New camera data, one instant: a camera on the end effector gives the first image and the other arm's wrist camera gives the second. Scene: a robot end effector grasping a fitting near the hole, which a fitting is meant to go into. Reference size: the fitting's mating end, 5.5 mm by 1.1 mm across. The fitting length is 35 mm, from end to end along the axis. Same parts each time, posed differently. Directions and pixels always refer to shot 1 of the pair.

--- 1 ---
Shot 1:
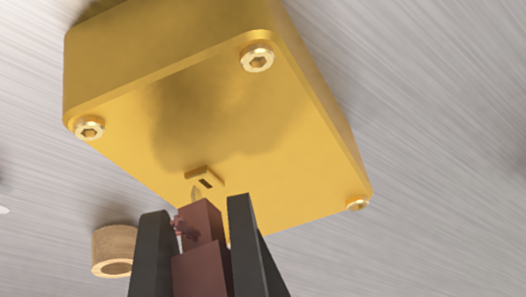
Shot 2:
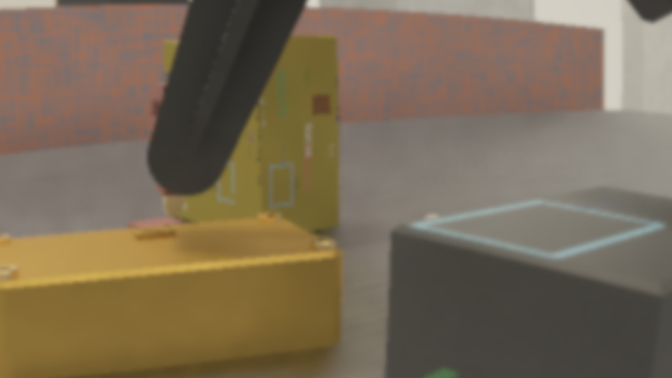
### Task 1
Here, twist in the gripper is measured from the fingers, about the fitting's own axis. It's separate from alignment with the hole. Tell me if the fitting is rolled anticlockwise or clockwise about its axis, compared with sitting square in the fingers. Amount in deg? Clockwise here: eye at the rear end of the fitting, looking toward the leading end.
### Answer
anticlockwise, 17 degrees

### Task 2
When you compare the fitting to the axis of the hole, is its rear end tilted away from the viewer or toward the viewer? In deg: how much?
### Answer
toward, 6 degrees

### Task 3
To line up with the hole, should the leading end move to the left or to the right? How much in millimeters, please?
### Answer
right, 2.3 mm

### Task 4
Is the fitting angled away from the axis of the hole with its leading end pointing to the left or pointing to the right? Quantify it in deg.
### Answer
0 degrees
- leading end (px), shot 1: [196, 187]

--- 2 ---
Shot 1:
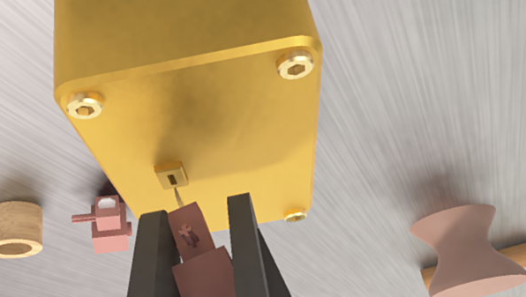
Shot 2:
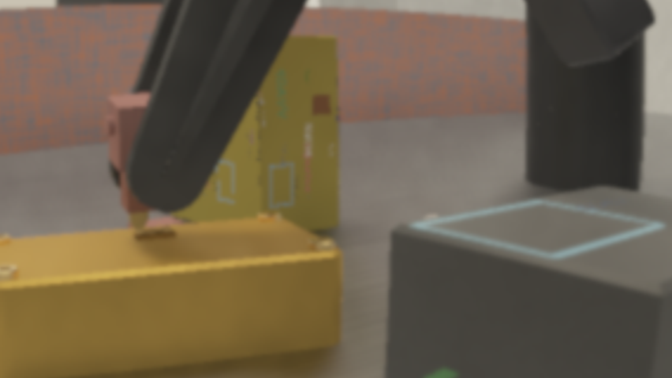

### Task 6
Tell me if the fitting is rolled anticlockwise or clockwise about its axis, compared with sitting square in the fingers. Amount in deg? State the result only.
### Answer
0 degrees

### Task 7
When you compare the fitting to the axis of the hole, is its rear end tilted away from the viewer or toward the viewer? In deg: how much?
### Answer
toward, 1 degree

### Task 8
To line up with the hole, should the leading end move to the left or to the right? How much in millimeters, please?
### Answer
left, 0.6 mm

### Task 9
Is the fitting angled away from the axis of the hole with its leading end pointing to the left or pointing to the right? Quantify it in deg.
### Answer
left, 12 degrees
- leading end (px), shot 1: [175, 189]

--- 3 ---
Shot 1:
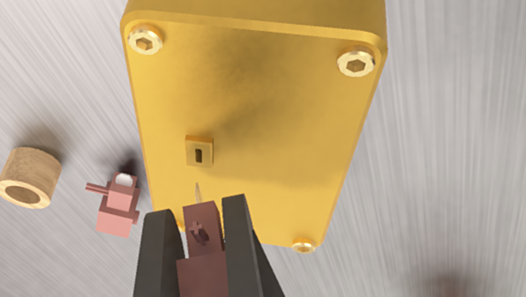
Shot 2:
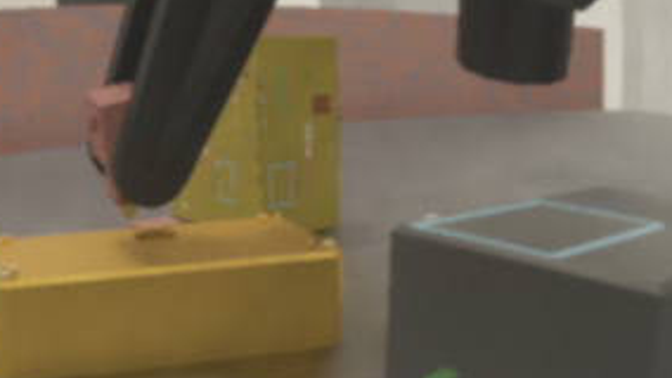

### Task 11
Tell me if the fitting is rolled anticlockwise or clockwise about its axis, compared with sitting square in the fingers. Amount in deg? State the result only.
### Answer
0 degrees

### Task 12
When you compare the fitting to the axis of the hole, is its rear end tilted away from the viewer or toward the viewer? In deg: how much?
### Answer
away, 4 degrees

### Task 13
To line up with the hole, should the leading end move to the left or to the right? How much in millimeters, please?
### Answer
left, 1.0 mm

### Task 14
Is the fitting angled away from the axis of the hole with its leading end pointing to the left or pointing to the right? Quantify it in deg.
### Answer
left, 18 degrees
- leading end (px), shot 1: [197, 184]

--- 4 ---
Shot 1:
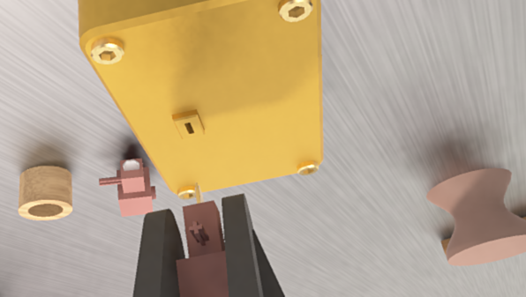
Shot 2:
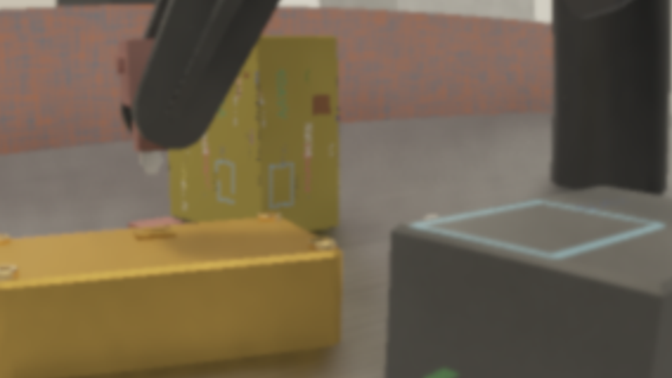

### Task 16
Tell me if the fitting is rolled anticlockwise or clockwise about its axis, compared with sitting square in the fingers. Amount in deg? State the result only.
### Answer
0 degrees

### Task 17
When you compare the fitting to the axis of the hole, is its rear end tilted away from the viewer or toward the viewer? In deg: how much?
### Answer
0 degrees

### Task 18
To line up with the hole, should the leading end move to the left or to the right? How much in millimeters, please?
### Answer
0.0 mm

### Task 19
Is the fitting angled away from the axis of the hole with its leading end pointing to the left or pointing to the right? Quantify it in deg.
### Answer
0 degrees
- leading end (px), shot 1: [197, 184]
